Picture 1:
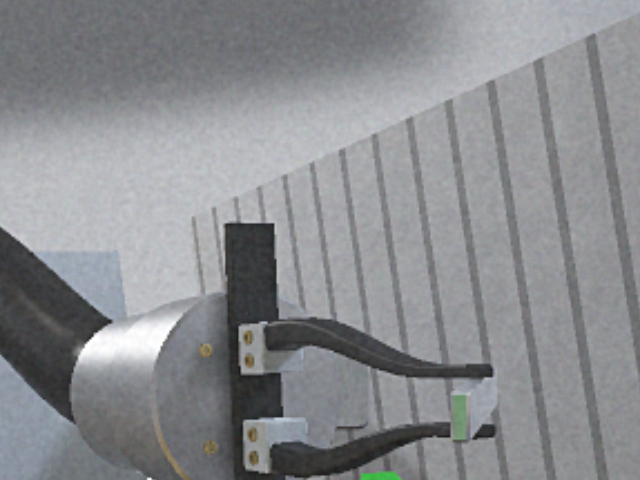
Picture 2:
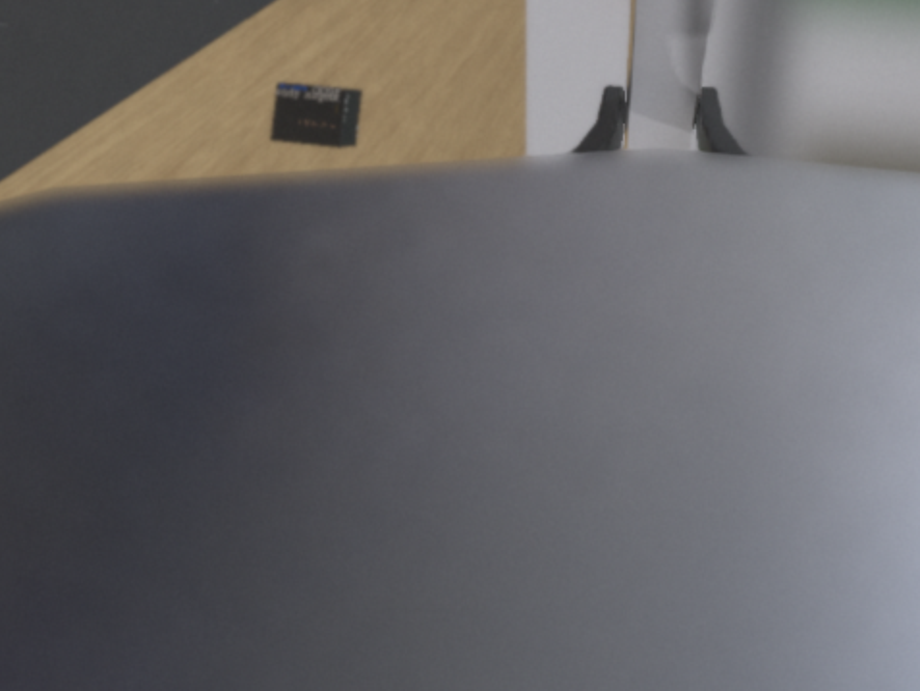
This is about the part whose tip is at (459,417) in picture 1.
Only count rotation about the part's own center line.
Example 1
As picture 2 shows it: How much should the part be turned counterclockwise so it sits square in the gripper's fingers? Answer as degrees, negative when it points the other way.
-4
